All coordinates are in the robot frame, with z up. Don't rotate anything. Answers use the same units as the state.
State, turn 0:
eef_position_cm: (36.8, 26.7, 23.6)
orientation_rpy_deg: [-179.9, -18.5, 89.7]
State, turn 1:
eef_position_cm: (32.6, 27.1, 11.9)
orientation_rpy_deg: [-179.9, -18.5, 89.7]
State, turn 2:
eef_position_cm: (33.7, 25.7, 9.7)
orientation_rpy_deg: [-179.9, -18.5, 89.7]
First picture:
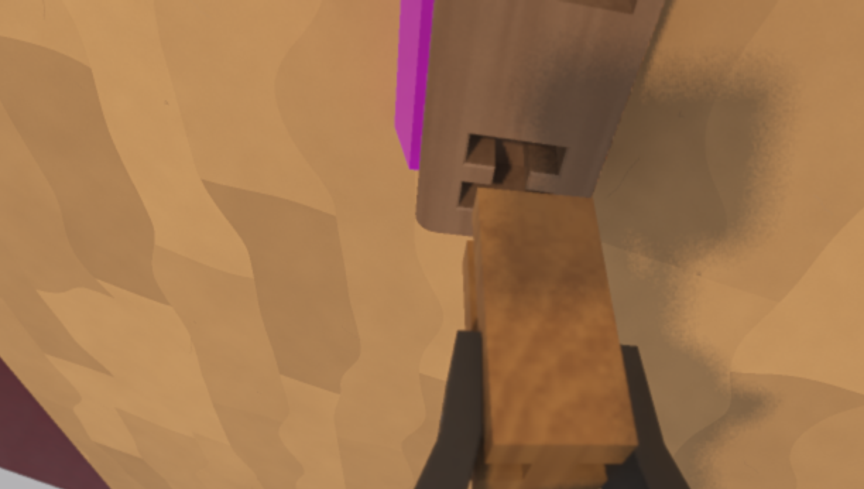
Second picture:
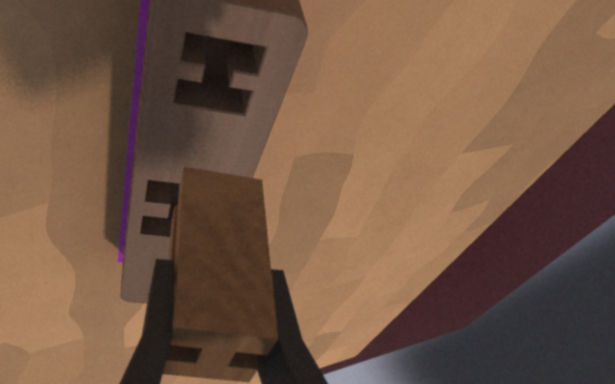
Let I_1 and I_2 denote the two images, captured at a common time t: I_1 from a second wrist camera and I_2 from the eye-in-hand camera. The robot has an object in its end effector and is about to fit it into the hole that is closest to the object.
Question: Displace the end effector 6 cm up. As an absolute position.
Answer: (33.7, 25.7, 15.7)

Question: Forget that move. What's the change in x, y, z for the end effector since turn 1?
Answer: (1.1, -1.4, -2.2)
